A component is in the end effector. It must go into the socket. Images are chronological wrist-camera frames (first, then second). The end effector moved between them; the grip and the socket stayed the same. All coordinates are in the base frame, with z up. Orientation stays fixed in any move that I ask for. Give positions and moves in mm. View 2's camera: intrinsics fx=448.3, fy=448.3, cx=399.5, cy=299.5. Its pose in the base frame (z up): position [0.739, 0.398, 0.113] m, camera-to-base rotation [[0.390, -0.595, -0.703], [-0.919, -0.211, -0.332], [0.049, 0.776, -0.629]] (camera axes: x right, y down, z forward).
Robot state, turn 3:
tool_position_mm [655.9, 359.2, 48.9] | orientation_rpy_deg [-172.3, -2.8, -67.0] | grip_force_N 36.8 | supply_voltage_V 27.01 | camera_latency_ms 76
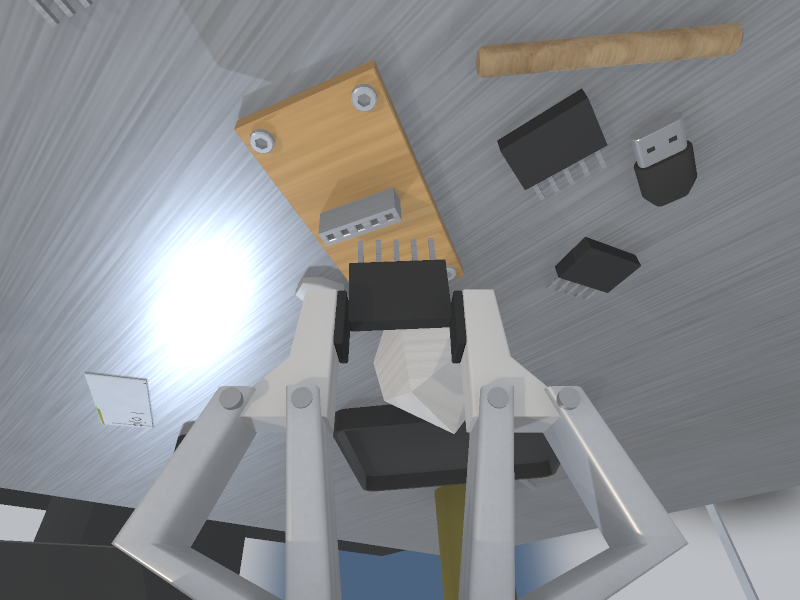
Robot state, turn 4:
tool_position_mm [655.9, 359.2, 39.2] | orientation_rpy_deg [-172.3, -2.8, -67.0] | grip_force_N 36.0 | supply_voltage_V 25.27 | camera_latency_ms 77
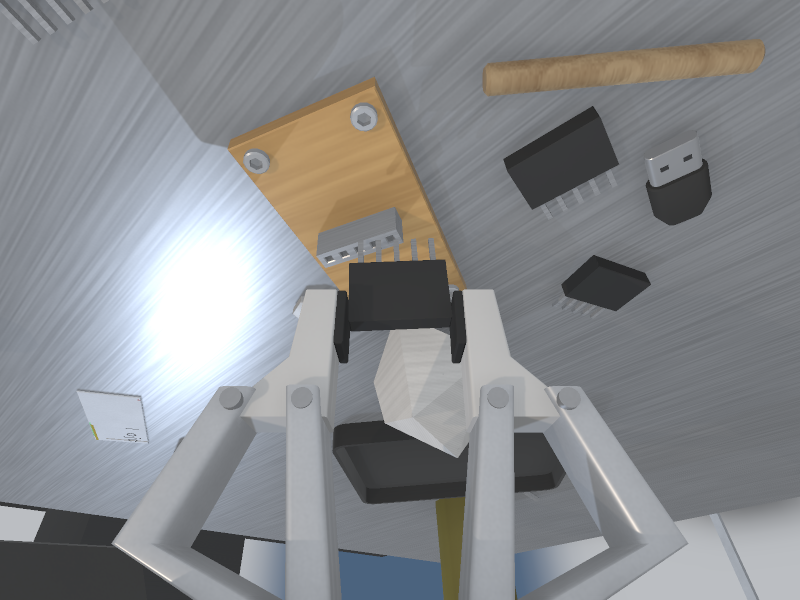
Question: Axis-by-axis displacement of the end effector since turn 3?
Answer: [0.0, 0.0, -9.7]

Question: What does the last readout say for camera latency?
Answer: 77 ms

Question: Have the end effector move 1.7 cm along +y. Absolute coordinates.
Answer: [655.9, 376.2, 39.2]
